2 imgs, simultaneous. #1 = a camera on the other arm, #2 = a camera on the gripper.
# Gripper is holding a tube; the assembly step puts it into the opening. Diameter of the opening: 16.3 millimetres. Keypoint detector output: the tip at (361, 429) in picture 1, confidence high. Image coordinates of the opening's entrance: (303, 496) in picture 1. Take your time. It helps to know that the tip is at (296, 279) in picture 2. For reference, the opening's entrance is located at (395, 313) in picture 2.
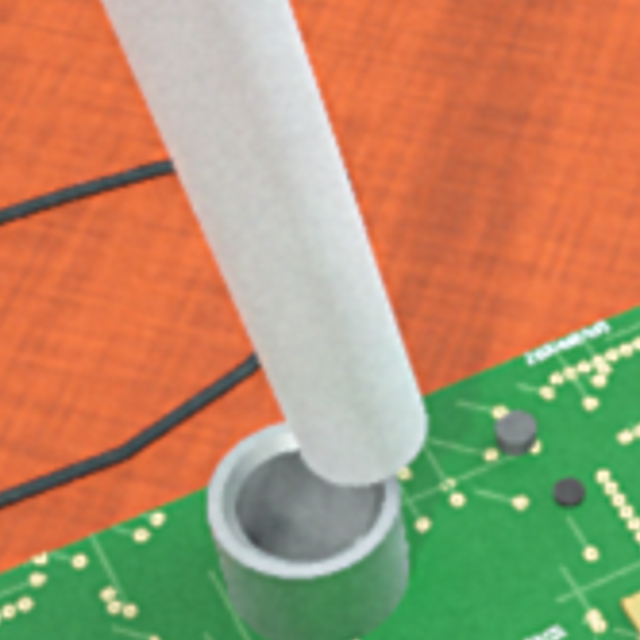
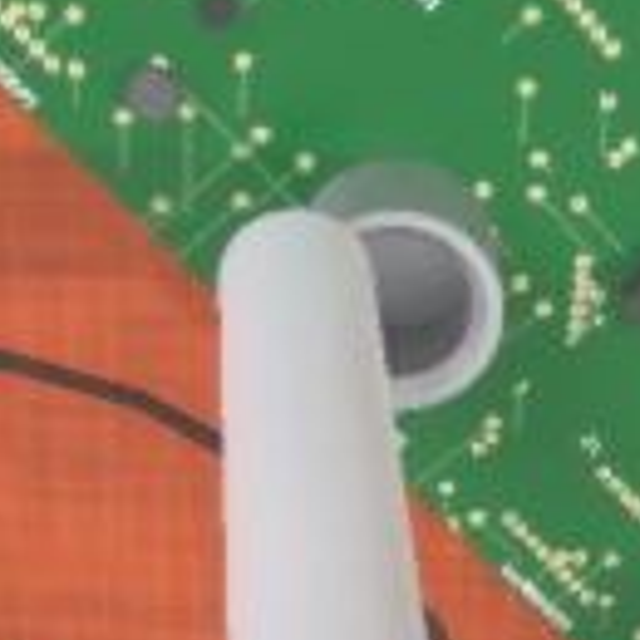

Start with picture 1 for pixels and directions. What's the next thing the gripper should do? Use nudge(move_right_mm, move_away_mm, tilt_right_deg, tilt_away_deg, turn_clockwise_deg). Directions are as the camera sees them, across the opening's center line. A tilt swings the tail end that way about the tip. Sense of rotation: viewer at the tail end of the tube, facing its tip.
nudge(-8.1, -7.5, 7, 2, 0)
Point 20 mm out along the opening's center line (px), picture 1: (283, 393)
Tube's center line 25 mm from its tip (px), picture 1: (314, 306)
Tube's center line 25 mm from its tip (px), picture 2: (306, 404)
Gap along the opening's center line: 0.0012 m
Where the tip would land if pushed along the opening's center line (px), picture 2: (296, 274)
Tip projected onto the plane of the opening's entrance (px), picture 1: (362, 435)
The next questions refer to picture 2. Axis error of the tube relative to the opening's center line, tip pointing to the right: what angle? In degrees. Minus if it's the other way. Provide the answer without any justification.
-5.7
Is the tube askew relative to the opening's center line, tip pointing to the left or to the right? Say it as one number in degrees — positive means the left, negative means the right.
5.7
